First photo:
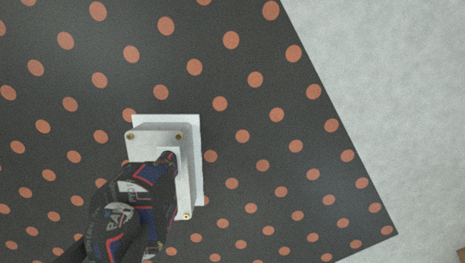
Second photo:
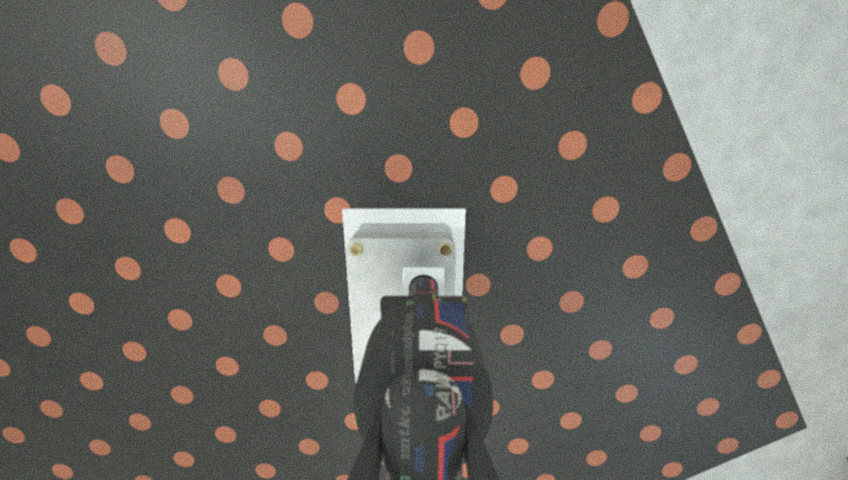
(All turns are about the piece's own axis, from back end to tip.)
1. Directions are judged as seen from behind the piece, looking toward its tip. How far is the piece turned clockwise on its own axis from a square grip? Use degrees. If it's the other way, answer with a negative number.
0
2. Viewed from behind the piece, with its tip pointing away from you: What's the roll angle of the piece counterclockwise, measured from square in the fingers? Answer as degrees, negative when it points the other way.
0
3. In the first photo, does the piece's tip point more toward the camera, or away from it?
away
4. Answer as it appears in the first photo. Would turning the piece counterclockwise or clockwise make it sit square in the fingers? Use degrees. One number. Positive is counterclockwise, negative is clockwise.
0
